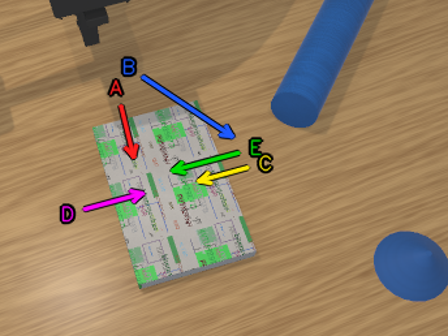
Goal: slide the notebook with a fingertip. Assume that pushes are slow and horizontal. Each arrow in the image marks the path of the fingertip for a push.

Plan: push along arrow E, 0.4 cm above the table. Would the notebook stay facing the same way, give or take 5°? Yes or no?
No
